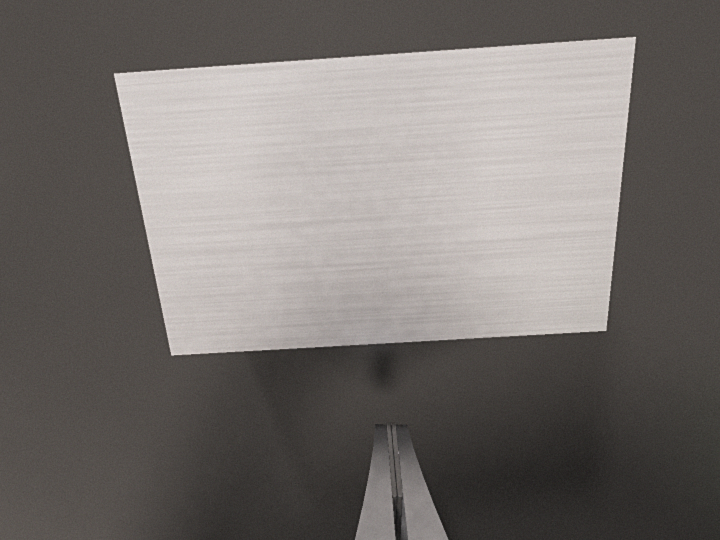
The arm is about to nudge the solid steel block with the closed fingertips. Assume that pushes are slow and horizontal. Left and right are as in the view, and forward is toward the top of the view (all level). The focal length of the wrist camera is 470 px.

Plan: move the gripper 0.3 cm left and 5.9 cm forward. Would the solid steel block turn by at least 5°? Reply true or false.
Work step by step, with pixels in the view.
The push goes from [390, 443] to [383, 259].
In the view, it goes mostly up.
The center of mass is at [376, 197].
The push's line passes through the center of mass.
Pushing up, through the center of mass, slides it with almost no turn.
Answer: false

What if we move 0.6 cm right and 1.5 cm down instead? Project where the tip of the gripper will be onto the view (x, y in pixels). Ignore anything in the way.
[405, 414]
